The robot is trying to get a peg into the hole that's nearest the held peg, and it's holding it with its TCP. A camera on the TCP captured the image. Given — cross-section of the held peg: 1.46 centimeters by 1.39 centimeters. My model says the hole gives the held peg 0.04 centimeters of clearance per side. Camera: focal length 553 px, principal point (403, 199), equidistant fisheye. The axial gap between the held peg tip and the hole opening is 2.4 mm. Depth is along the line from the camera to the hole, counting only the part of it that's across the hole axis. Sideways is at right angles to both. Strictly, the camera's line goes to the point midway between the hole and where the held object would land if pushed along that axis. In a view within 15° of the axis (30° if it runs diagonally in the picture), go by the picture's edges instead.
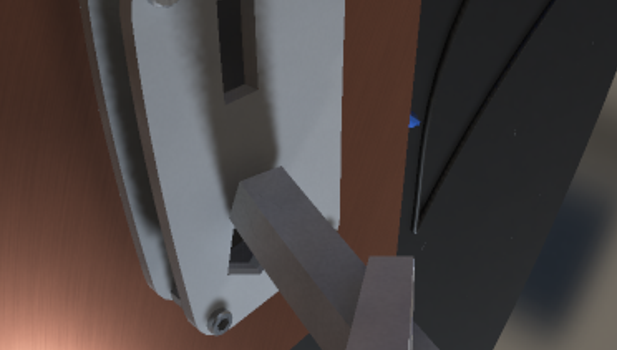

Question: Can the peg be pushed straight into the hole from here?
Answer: Not yet. Swing the peg's back end 17° up in the image and 2° away from the camera, pivoting on its tip. Shift the peg 8.6 mm down in the image and 10.1 mm away from the camera. Then guide it straight in.

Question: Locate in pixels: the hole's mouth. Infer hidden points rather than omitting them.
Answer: (256, 243)

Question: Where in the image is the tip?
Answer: (261, 196)

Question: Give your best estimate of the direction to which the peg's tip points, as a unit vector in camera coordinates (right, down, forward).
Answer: [-0.61, -0.62, 0.49]

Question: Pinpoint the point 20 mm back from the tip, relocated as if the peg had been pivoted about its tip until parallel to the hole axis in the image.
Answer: (338, 242)

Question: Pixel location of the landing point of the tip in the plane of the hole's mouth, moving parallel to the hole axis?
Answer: (253, 191)

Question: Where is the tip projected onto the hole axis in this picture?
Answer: (264, 248)

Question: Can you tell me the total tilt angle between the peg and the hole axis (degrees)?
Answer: 17
